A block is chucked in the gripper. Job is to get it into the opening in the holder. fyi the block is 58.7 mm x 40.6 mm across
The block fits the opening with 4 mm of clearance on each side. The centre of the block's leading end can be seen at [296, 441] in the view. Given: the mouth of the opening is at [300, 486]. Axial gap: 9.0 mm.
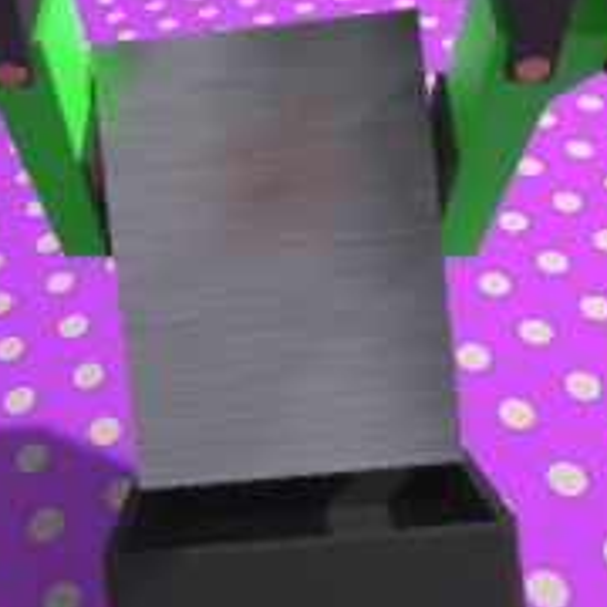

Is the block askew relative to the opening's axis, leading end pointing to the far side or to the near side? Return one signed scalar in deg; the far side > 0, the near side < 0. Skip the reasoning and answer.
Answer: 0
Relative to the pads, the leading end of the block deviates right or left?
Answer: Right
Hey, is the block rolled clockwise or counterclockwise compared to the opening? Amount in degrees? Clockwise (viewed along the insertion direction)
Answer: 0°
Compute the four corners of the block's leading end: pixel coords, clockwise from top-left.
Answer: [165, 425], [422, 402], [465, 462], [138, 491]
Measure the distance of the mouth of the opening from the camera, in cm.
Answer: 17.9 cm
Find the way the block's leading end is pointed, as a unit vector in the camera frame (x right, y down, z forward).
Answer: [0.11, 0.99, 0.02]
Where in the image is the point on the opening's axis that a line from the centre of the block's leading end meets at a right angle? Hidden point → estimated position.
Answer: [296, 442]
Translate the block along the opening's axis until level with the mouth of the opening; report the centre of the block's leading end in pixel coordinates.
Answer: [300, 485]
